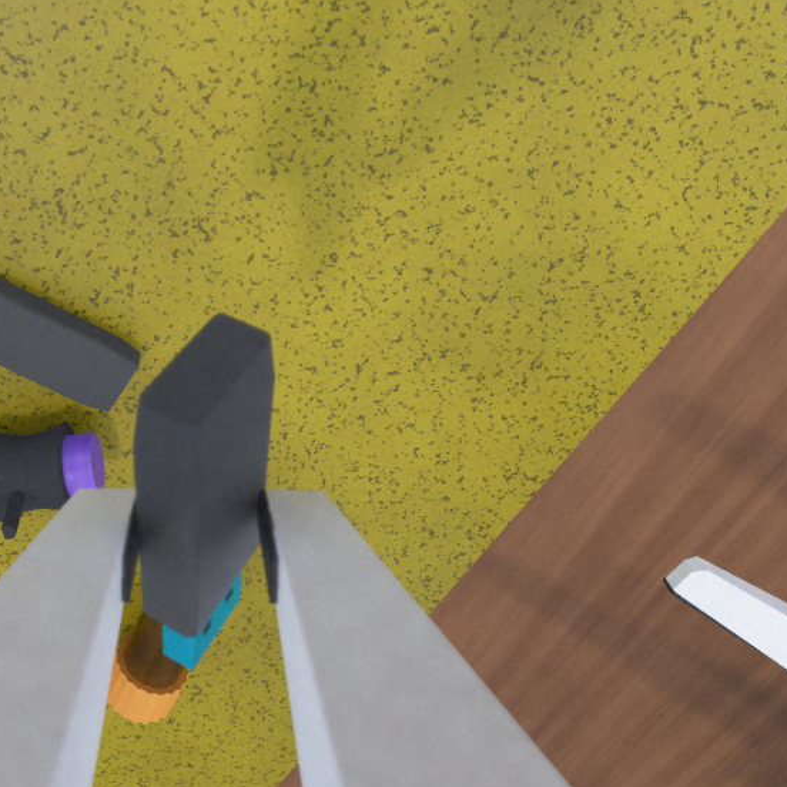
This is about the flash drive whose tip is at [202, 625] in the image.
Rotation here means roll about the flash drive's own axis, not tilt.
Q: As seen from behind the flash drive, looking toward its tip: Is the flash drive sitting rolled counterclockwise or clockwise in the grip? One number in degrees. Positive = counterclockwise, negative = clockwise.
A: -31.7

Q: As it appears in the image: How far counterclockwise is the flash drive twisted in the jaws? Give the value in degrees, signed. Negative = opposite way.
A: -31.7
